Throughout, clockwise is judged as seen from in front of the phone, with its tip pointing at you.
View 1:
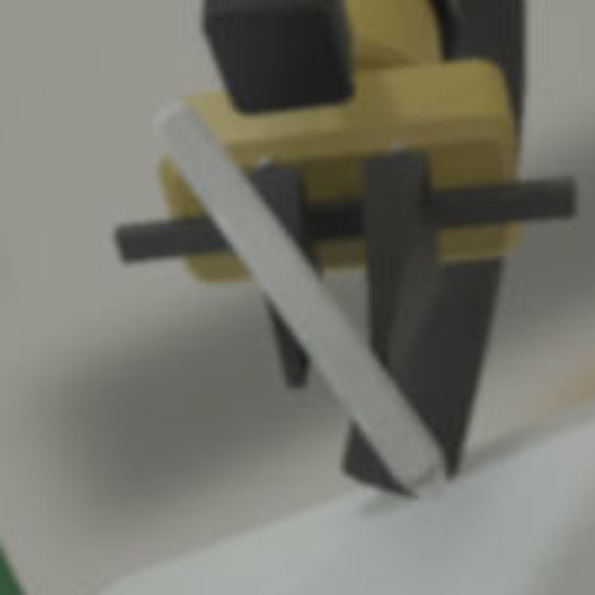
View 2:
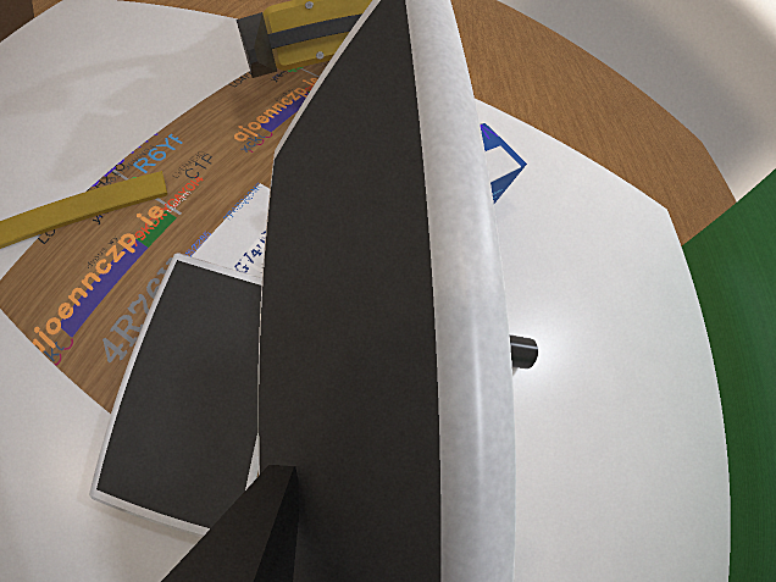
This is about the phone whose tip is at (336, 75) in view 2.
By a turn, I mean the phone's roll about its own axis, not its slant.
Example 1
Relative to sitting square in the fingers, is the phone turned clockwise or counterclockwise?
counterclockwise

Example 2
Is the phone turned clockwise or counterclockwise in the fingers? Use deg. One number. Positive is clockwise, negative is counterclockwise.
-31
